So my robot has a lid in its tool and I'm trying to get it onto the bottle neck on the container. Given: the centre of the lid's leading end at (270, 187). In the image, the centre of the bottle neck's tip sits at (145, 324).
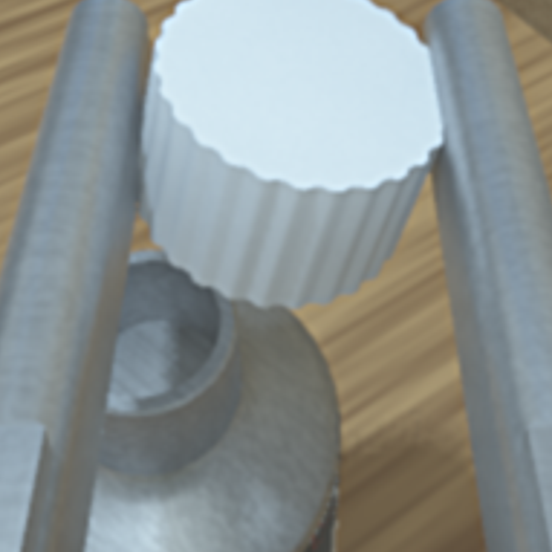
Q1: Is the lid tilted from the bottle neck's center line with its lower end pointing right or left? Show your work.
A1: Lower end at (270, 187)
20 mm back along its center line: (303, 73)
If it were straight, that would be at (268, 71)
The difference has a component of 35.0 px right
At about 8.64 px/mm, that's 35.0 / 8.64 = 4.1 mm
Its rear end leans asin(4.1 / 20) = 12° that way, so its lower end points left
Answer: left

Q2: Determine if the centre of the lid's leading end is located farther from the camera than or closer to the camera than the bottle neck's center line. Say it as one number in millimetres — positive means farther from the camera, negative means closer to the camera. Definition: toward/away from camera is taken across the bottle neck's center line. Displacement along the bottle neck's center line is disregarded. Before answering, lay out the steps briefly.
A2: Lower end at (270, 187), bottle neck at (145, 324)
Gap along the axis ≈ 36.5 mm
Pushed straight on, it lands at (272, 349)
Its miss has a component of 40.5 px closer to the camera
Scale that way ≈ 6.04 px/mm
Offset = 40.5 / 6.04 = 6.7 mm
Answer: -6.7
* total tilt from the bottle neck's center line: 12 degrees
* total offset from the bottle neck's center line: 19.8 mm
